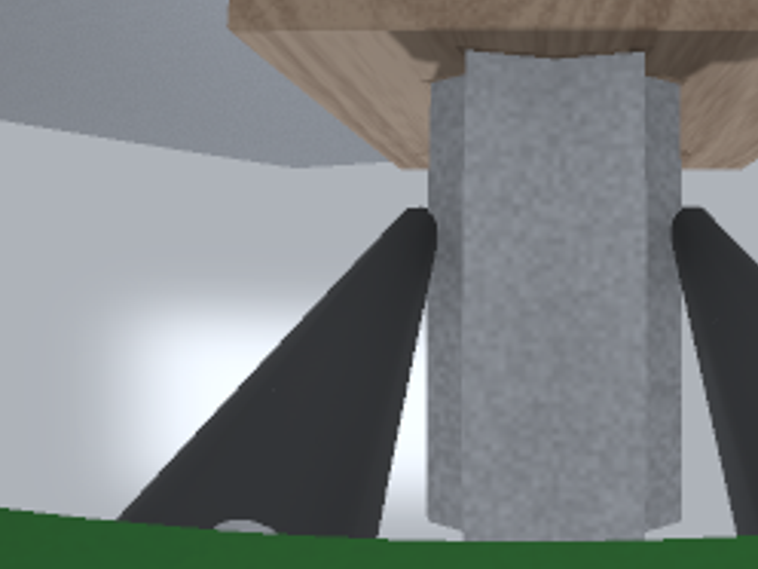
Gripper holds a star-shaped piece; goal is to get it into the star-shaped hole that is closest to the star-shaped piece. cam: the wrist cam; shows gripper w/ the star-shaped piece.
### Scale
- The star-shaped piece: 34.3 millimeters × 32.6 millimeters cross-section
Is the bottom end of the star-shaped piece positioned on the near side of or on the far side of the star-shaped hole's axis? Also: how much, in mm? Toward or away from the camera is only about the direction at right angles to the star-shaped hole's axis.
0.1 mm to the near side
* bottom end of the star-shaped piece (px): (555, 75)
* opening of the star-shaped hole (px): (555, 73)

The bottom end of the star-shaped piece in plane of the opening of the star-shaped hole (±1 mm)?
yes
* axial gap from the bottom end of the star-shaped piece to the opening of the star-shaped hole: 0.3 mm
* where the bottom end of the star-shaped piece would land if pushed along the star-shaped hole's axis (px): (555, 73)
